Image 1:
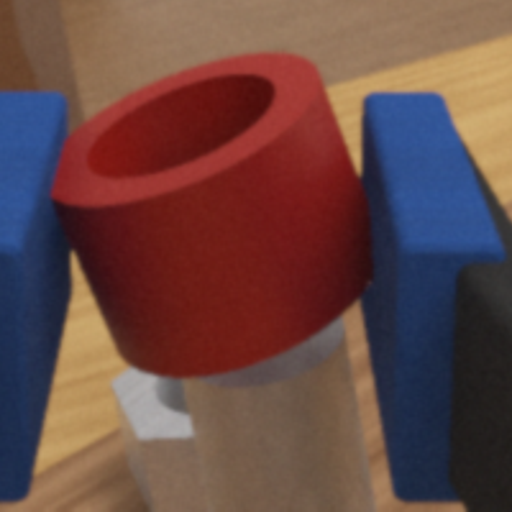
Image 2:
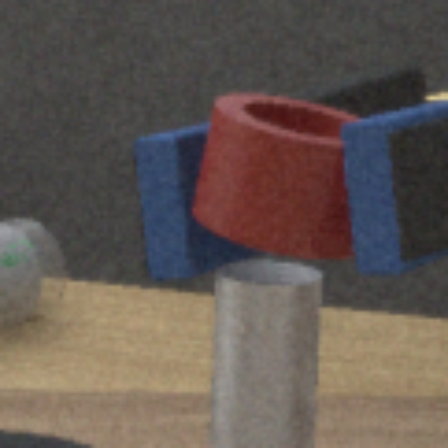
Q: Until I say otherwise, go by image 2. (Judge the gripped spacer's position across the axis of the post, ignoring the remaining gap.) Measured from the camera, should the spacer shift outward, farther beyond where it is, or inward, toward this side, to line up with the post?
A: Inward

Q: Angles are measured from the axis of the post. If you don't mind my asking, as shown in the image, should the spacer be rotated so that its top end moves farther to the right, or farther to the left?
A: Its top end should move 9° farther to the left.

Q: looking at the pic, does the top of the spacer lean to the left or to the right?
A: right

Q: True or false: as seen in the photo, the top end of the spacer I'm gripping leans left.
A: False

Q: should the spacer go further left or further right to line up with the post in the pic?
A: further left

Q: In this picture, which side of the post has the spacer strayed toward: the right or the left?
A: It has strayed toward the right.

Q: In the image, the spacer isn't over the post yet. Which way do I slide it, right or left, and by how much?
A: Left, 1 mm

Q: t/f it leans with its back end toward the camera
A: true

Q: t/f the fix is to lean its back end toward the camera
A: false

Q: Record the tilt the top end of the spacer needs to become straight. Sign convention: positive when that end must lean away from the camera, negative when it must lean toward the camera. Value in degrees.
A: 5°
